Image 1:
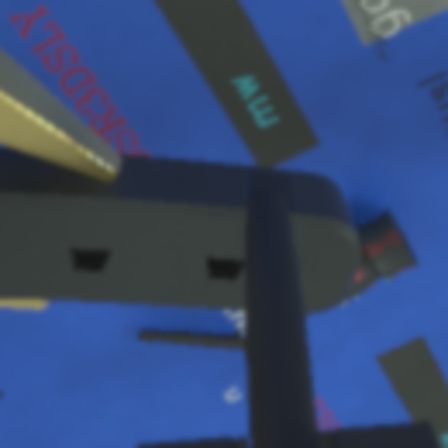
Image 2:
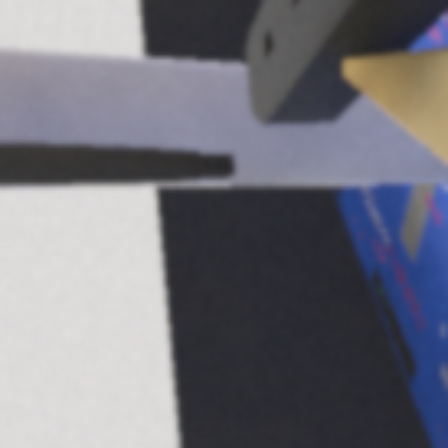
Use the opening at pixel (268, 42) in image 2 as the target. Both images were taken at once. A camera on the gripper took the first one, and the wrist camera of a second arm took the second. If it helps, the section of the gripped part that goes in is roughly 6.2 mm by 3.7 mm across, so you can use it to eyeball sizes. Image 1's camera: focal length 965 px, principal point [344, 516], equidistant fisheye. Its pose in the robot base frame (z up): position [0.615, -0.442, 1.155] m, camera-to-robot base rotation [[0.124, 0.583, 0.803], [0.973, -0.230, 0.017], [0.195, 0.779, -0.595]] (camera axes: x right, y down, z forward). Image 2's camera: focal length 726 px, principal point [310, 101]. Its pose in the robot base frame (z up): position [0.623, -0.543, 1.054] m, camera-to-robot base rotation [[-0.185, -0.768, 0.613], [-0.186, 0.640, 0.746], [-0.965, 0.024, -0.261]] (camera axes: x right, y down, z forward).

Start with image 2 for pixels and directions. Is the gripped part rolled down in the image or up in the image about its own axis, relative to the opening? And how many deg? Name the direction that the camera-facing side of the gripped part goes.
4° down
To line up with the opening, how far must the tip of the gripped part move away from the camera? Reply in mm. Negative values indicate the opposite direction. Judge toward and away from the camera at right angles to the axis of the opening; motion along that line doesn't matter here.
6
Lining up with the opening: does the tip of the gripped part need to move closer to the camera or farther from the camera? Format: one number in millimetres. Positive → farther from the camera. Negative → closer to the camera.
6
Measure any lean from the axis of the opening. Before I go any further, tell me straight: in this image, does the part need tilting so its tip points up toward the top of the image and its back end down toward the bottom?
Yes
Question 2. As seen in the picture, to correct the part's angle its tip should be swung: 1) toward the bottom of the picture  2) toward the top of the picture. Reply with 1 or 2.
2
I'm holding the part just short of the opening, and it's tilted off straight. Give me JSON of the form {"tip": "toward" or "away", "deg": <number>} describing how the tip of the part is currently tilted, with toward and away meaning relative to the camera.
{"tip": "away", "deg": 4}
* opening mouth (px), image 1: [224, 269]
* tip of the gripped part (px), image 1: [265, 182]
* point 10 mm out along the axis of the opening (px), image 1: [231, 306]
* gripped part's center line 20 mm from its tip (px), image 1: [271, 265]
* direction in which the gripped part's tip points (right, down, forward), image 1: [-0.10, -0.80, 0.59]
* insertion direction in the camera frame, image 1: [-0.19, -0.78, 0.60]
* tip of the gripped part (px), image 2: [231, 166]
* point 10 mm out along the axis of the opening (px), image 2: [213, 42]
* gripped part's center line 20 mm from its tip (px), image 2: [111, 165]
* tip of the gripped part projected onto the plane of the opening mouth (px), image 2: [278, 163]
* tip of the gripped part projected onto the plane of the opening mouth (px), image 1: [258, 154]
